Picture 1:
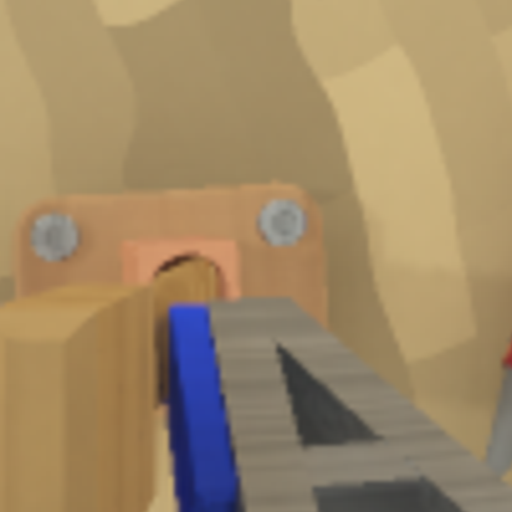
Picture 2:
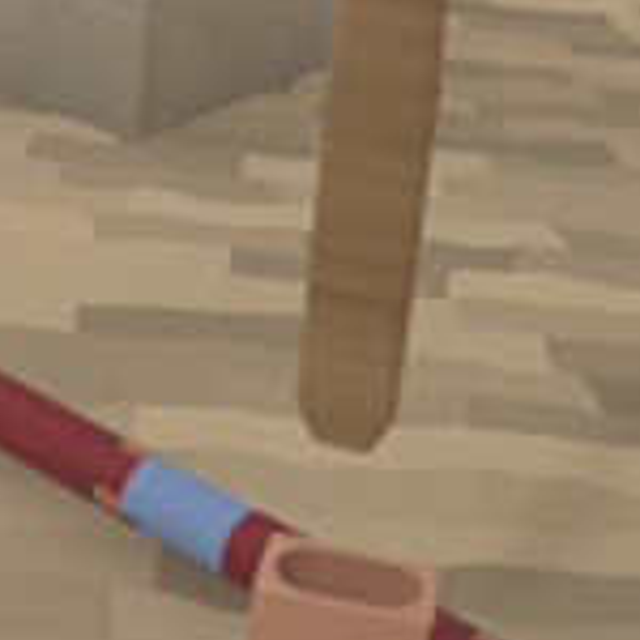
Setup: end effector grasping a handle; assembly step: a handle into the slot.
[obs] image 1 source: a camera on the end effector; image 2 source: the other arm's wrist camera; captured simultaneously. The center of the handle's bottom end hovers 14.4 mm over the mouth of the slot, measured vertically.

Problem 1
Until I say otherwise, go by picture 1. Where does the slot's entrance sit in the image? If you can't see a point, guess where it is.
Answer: (190, 319)
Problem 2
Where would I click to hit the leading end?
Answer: (201, 304)
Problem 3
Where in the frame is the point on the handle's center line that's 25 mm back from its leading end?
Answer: (185, 320)
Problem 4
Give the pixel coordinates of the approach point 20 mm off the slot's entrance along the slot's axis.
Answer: (208, 332)
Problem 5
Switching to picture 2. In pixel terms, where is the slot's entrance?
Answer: (348, 577)
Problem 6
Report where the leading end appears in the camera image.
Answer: (342, 442)
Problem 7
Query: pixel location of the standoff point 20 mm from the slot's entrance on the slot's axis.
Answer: (375, 395)
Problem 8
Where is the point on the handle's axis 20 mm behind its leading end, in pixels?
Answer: (362, 264)
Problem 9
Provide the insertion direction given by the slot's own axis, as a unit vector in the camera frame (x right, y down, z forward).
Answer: [-0.09, 0.92, 0.38]
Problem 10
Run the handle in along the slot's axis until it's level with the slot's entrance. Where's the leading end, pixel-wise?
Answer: (323, 572)
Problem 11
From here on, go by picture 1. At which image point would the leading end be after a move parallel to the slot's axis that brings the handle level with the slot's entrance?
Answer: (189, 297)
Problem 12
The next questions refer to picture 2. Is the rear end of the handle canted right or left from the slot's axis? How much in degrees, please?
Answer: 1.1° left
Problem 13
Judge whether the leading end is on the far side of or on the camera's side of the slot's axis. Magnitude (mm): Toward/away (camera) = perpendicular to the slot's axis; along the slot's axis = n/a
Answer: 0.2 mm to the far side
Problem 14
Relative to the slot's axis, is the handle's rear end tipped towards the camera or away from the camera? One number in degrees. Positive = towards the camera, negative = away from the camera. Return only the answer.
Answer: +8.1
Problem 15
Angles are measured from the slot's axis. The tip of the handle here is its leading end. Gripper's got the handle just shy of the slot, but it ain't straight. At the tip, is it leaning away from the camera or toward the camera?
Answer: Away
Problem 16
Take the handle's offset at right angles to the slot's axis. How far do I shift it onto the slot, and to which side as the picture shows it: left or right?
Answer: 2.4 mm to the right
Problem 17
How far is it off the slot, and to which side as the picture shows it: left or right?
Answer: 2.4 mm to the left
